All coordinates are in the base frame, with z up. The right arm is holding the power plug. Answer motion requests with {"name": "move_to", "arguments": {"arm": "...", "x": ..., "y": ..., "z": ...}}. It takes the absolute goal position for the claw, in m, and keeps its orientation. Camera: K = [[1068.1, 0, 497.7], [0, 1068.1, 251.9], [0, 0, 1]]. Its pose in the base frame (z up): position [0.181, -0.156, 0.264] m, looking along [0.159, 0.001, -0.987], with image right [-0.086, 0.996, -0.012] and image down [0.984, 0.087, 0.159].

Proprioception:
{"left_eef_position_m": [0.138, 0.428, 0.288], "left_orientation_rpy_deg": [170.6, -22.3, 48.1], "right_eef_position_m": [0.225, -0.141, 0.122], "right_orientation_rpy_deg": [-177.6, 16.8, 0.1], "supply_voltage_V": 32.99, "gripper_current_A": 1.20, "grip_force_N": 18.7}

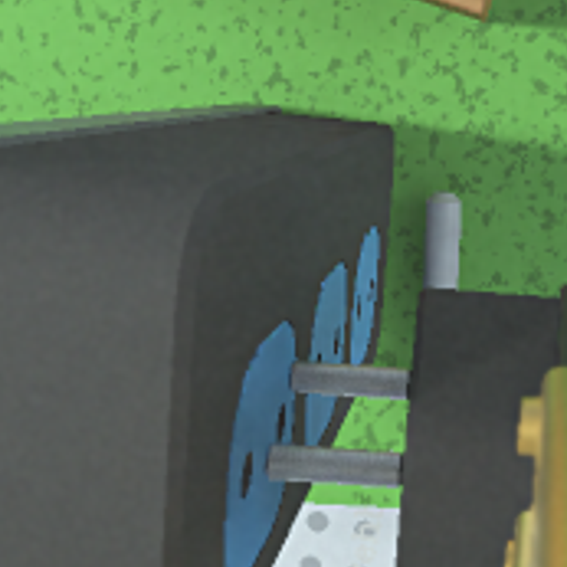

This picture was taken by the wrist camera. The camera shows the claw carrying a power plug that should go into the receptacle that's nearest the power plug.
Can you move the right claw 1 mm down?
{"name": "move_to", "arguments": {"arm": "right", "x": 0.225, "y": -0.141, "z": 0.121}}
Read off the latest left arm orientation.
[170.6, -22.3, 48.1]
